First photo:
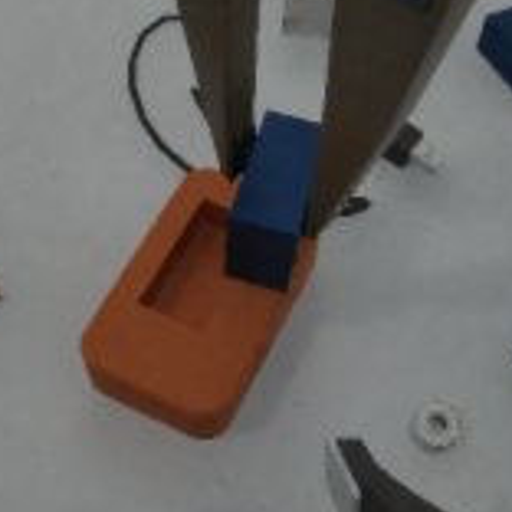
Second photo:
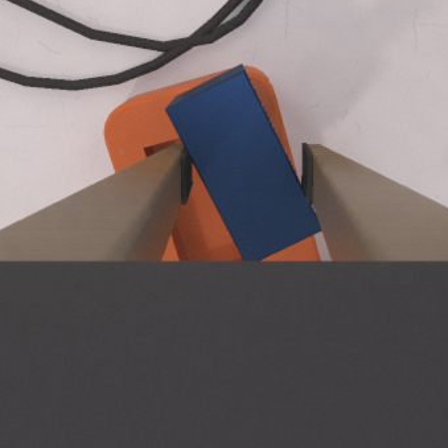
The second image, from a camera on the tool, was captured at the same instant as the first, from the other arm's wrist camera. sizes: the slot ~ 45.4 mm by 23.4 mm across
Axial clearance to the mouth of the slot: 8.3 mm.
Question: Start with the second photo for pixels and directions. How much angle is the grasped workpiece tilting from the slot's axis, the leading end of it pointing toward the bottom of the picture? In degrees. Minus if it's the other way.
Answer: 1
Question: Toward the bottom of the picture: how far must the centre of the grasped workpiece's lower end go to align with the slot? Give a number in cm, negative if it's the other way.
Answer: 2.03
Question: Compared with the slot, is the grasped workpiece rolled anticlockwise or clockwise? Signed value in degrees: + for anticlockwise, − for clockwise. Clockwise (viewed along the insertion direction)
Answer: 11
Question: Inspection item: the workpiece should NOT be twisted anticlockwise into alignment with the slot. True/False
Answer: True
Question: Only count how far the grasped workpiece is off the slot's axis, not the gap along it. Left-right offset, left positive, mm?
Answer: -11.9 mm
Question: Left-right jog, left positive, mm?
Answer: 11.9 mm
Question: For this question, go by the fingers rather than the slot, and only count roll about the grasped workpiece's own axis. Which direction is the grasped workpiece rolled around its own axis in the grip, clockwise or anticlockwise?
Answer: anticlockwise
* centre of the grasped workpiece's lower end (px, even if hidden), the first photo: [272, 230]
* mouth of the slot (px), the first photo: [202, 262]
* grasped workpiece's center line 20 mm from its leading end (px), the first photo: [277, 194]
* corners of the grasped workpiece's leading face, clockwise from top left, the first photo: [259, 173], [315, 188], [285, 292], [225, 276]
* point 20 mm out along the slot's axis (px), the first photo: [201, 228]
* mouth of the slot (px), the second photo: [203, 209]
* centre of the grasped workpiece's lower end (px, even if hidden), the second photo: [243, 148]
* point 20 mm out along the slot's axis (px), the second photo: [198, 229]
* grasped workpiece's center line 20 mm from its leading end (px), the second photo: [244, 161]
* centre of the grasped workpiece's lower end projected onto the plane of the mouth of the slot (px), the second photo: [243, 142]
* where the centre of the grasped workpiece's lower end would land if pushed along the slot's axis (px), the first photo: [270, 244]
